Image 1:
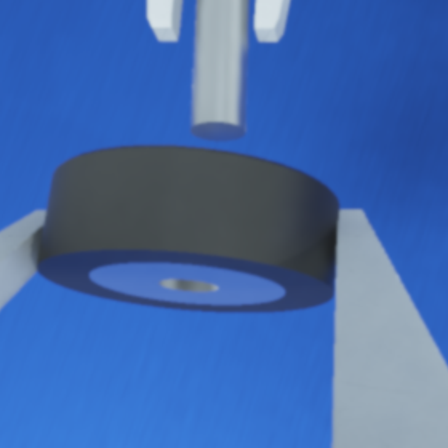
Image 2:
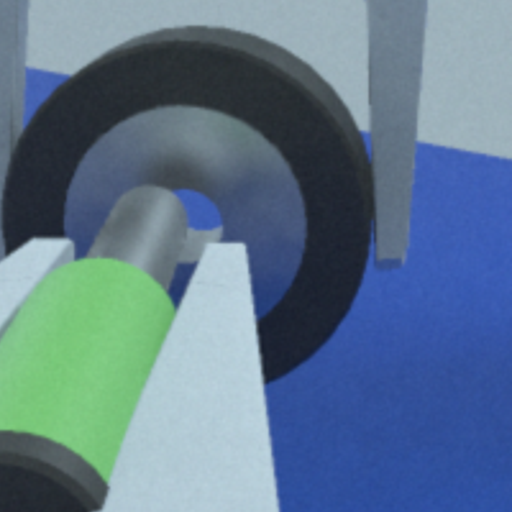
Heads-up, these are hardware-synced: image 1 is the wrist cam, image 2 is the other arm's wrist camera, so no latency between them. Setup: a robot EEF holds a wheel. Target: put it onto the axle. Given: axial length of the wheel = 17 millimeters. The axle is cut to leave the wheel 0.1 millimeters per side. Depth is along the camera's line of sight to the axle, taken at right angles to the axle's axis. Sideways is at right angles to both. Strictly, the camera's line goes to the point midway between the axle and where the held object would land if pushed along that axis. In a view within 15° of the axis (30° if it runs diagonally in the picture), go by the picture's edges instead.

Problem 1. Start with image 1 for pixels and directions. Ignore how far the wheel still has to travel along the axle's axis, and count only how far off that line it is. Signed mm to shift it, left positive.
-3 mm
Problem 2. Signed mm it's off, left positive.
3 mm
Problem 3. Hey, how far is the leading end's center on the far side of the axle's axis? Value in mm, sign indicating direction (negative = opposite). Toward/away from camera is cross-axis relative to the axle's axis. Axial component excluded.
+4
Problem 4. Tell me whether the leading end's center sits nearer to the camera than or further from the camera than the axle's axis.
Further
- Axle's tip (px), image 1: (218, 131)
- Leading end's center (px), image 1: (199, 192)
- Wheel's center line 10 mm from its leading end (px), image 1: (192, 246)
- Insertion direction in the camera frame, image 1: [-0.01, -0.94, 0.33]
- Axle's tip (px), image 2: (149, 223)
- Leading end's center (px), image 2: (184, 226)
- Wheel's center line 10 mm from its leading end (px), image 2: (195, 208)
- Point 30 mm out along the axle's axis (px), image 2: (171, 172)
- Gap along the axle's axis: 10 mm
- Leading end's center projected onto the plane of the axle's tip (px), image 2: (177, 246)
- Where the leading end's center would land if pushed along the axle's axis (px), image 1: (201, 138)
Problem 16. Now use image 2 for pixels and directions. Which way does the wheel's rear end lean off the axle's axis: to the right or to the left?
Right
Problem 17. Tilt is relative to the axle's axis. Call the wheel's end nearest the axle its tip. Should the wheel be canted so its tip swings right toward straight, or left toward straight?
Right
